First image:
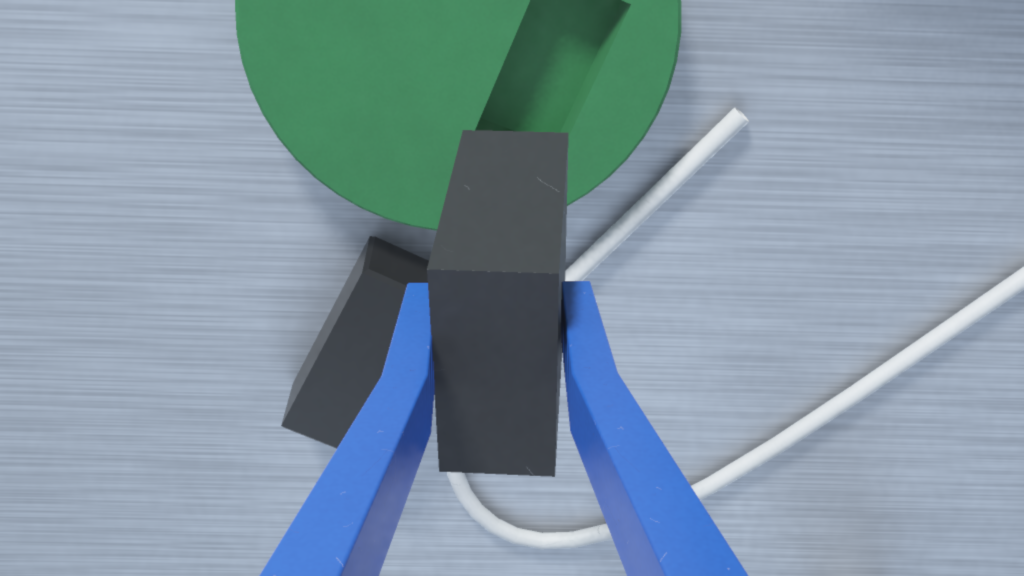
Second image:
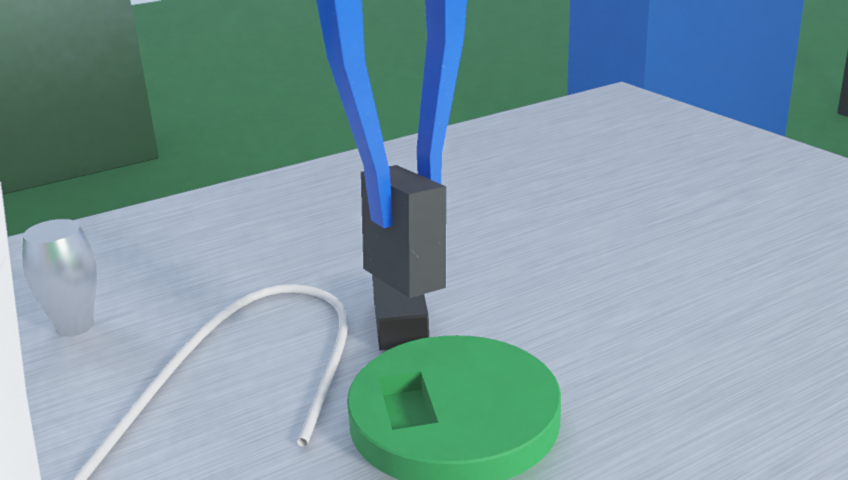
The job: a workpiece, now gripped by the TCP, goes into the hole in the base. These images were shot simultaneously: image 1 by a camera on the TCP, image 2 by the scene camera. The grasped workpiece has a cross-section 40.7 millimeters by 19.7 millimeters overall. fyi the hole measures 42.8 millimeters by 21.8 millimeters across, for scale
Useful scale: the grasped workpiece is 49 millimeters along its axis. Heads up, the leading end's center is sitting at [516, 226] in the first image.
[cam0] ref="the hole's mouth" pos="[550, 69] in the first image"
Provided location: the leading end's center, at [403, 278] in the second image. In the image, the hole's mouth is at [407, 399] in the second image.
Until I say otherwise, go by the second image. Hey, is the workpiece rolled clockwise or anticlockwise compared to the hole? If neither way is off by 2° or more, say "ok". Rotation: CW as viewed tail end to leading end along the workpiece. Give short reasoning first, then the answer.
Across its leading end, its midline runs from [385, 283] to [421, 273]
Matched to the hole, that would run from [382, 279] to [424, 276]
So it's rolled about 23° anticlockwise
=> Anticlockwise
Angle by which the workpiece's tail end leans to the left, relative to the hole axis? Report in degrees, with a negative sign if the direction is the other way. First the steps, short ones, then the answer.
Leading end at [403, 278]
30 mm back along its center line: [402, 218]
If it were straight, that would be at [400, 220]
The difference has a component of 2.9 px to the right
At about 2.2 px/mm, that's 2.9 / 2.2 = 1.3 mm
Its tail end leans asin(1.3 / 30) = 2° that way, so its leading end points to the left
=> -2
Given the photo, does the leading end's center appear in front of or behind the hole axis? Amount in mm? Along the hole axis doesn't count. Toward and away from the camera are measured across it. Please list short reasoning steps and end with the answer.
The second image: leading end at [403, 278], hole at [407, 399]
The first image: leading end at [516, 226], hole at [550, 69]
Let g be the gap along the axis, d the offset away from the second image's camera, and s the offset to the right in the second image
s ≈ 1.6 mm
In the second image it looks 55.9 mm out along the axis: 0.81 g + 0.59 d = 55.9
In the first image it looks -10.9 mm across the axis (right is positive): -0.64 d - 0.77 s = -10.9
Solving: g = 58.0 mm, d = 15.1 mm
=> Behind, 15.1 mm
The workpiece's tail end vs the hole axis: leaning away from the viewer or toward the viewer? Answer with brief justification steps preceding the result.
If it were straight, the workpiece would be seen about 61° from end-on
It's seen about 67° from end-on
Its tail end leans 67 - 61 = 6° away from the viewer, so its leading end points toward the viewer
=> Away
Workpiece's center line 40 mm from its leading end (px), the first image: [499, 346]
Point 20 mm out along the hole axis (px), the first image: [554, 99]
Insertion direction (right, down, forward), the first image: [-0.02, -0.50, 0.87]
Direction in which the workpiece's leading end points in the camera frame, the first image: [0.07, -0.55, 0.83]
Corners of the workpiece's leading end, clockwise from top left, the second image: [363, 269], [397, 260], [445, 288], [409, 298]
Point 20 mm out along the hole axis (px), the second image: [405, 364]
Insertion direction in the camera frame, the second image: [0.04, 0.89, 0.45]
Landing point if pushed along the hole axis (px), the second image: [409, 380]
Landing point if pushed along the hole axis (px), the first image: [511, 118]
